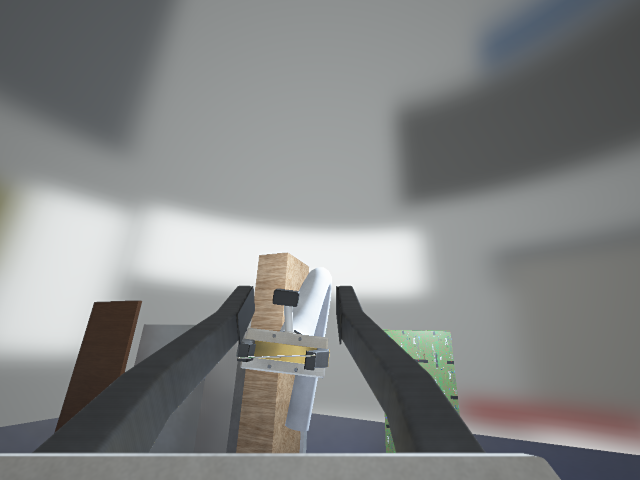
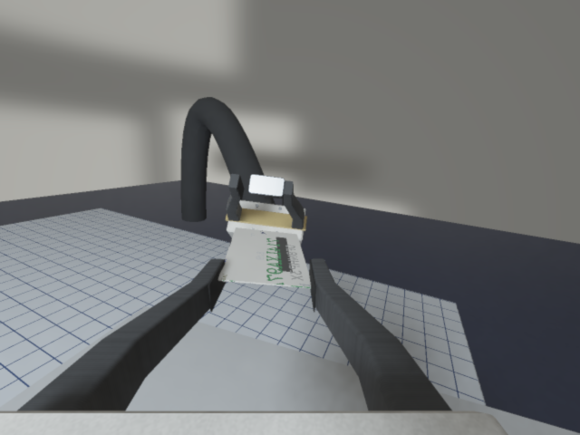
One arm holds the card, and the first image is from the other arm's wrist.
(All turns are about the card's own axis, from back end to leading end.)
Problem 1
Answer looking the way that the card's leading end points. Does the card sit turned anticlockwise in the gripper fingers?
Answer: No
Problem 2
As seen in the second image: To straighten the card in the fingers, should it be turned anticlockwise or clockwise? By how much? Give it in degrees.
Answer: Anticlockwise, 8°
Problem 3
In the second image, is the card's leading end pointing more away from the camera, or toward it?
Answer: Away
